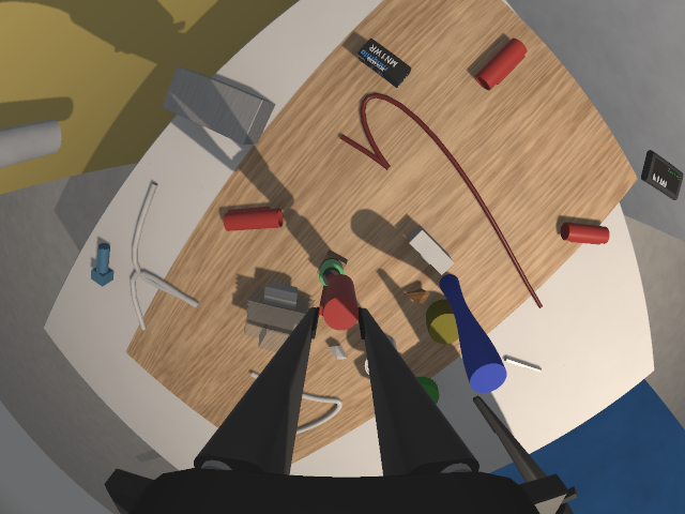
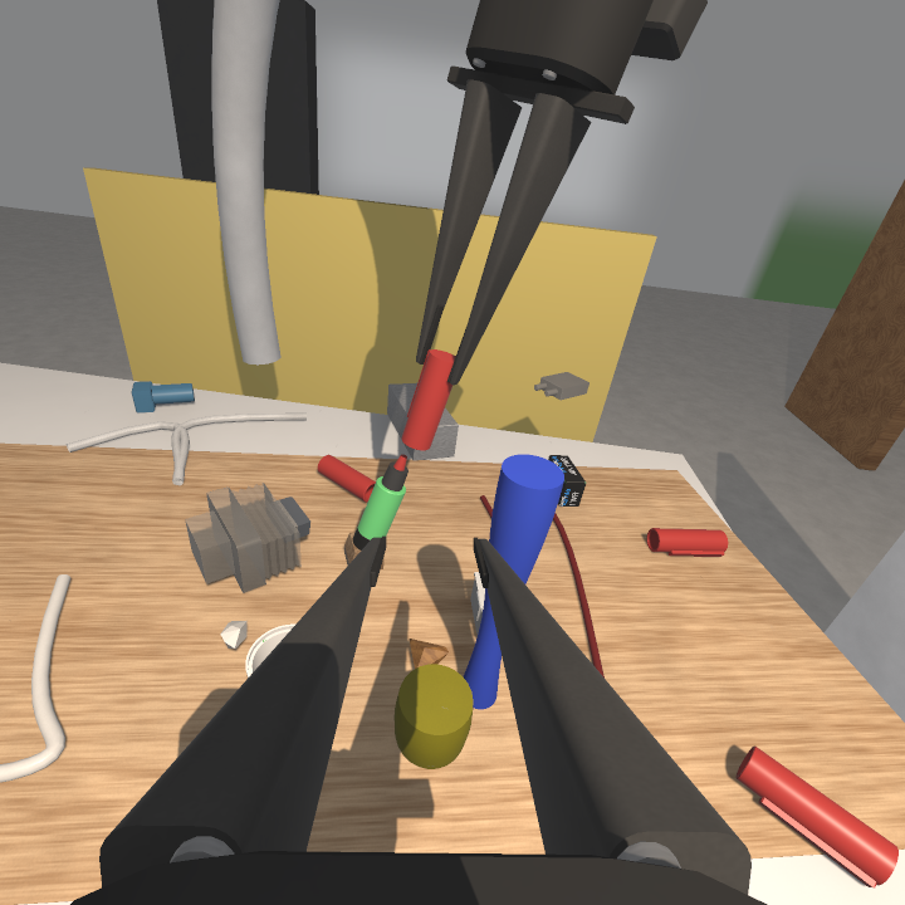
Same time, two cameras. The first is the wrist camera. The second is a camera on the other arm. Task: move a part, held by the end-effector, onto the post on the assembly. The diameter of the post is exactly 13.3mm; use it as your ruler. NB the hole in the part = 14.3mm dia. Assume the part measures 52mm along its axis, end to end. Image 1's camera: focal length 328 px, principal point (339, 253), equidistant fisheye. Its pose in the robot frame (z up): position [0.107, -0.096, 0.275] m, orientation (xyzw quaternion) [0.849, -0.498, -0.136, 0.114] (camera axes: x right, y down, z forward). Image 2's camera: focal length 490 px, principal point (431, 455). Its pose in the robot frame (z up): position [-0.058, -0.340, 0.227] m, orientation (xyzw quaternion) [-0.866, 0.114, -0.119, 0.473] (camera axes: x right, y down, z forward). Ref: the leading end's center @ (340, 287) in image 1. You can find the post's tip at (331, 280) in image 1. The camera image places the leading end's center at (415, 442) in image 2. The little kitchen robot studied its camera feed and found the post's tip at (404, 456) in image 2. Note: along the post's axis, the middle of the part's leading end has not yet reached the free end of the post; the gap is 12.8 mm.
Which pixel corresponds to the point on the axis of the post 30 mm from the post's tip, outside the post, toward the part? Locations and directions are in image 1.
(332, 288)
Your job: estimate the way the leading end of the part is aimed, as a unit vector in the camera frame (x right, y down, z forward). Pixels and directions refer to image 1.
[0.00, -0.15, 0.99]
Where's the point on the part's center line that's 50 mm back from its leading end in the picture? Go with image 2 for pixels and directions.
(444, 359)
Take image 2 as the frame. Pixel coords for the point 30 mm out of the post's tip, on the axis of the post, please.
(423, 410)
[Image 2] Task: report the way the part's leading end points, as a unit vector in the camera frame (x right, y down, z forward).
[-0.31, 0.84, 0.45]
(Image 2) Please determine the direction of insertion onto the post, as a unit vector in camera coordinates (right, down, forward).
[-0.38, 0.83, 0.41]
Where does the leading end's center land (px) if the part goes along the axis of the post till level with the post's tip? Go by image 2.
(407, 461)
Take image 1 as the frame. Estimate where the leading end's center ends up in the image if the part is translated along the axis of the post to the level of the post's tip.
(340, 283)
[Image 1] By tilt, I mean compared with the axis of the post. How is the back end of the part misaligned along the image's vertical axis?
Tilted down
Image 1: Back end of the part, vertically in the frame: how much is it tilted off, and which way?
4°, down
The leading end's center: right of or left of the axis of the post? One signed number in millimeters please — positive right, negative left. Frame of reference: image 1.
5.5
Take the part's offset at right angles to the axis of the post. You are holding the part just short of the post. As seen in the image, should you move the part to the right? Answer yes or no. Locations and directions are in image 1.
No
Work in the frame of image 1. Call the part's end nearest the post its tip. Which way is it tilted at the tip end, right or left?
right
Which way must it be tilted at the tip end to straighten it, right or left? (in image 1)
left
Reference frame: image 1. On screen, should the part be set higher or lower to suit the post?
higher
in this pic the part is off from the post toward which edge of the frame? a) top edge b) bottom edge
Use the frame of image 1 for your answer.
b
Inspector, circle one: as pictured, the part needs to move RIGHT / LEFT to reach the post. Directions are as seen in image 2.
Left
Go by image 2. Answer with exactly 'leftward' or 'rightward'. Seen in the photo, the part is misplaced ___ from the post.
rightward
